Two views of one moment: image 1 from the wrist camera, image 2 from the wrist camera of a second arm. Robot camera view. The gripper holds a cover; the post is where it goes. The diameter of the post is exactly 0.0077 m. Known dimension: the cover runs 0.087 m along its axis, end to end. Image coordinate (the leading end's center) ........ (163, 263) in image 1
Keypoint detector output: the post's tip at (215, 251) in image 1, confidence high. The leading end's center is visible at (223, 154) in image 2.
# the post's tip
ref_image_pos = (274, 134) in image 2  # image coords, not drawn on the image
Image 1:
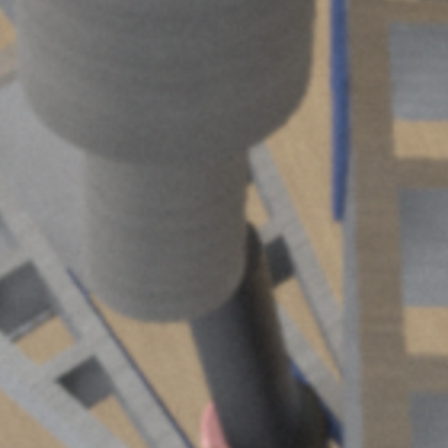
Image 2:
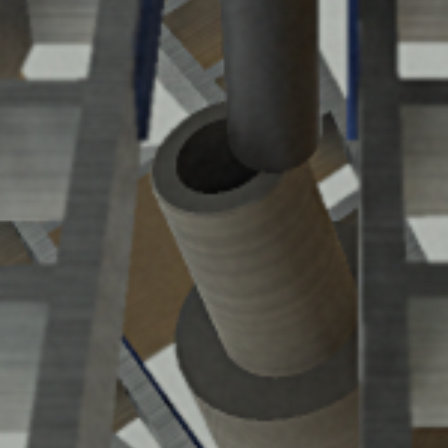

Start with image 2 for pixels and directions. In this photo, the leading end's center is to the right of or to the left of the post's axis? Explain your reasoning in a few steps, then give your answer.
Leading end at (223, 154), post at (274, 134)
Gap along the axis ≈ 1.7 mm
Pushed straight on, it lands at (222, 141)
Its miss has a component of 51.5 px left
Scale that way ≈ 12.14 px/mm
Offset = 51.5 / 12.14 = 4.2 mm
Final answer: left
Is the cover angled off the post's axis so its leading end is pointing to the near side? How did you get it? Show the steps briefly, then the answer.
Leading end at (223, 154)
30 mm back along its center line: (312, 369)
If it were straight, that would be at (235, 348)
The difference has a component of 32.3 px to the near side
At about 9.61 px/mm, that's 32.3 / 9.61 = 3.4 mm
Its rear end leans asin(3.4 / 30) = 7° that way, so its leading end points to the far side
Final answer: no
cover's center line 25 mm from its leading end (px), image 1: (166, 28)
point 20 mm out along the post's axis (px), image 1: (178, 115)
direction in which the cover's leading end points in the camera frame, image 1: [-0.06, 0.80, 0.60]
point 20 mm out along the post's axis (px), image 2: (278, 271)
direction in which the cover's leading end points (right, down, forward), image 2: [-0.21, -0.78, -0.59]
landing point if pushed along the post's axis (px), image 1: (166, 273)
